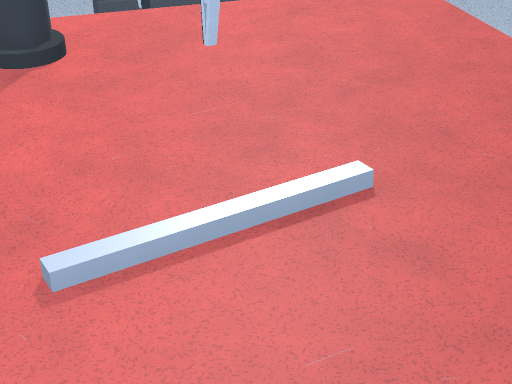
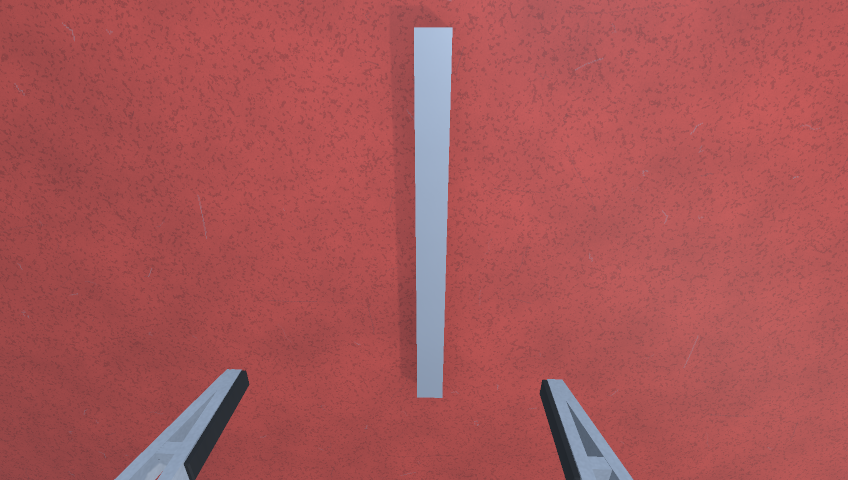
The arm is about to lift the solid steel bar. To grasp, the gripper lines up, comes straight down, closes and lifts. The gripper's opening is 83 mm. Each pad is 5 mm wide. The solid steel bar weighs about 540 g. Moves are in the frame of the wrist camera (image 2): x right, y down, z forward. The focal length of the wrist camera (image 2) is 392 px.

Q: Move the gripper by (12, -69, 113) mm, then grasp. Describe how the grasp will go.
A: The fingers miss it, and close on air.

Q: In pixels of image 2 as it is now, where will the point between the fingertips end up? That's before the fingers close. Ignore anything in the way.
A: (430, 189)

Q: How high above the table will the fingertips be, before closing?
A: 20 mm

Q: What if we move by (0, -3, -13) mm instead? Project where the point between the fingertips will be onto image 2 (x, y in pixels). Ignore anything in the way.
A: (389, 387)

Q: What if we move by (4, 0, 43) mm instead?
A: (412, 341)

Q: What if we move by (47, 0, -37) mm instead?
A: (626, 453)

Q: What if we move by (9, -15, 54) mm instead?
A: (425, 298)
